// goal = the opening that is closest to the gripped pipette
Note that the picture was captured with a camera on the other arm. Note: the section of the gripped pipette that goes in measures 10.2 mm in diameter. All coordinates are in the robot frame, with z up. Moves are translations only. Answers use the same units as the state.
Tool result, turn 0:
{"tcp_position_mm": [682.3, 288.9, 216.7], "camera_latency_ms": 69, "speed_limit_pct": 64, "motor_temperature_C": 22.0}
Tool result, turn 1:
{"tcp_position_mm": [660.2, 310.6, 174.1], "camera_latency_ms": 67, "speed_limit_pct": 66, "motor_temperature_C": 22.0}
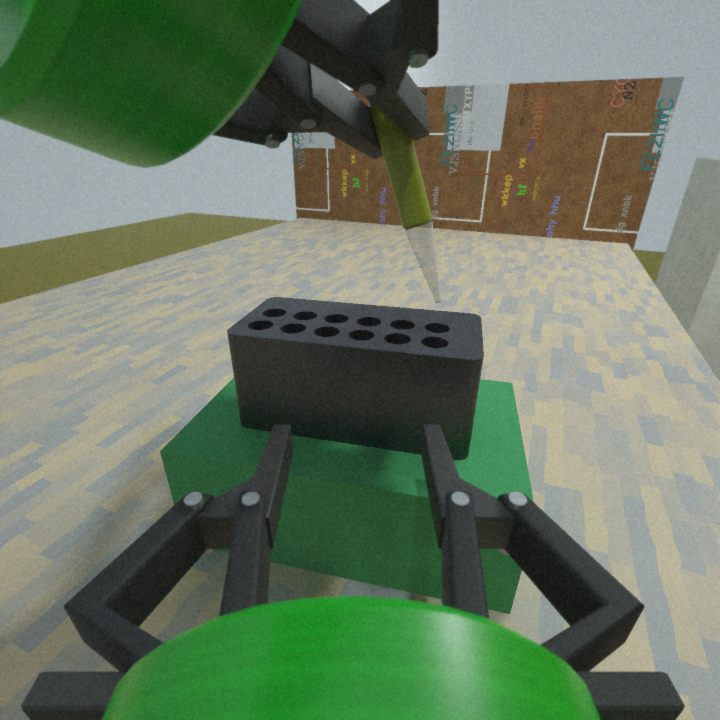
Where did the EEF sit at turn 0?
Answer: [682.3, 288.9, 216.7]
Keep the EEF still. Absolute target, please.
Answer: [660.2, 310.6, 174.1]
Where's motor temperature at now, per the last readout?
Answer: 22.0 C
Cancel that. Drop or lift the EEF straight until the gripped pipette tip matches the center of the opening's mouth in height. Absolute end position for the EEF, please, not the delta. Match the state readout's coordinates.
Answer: [660.2, 310.6, 157.7]
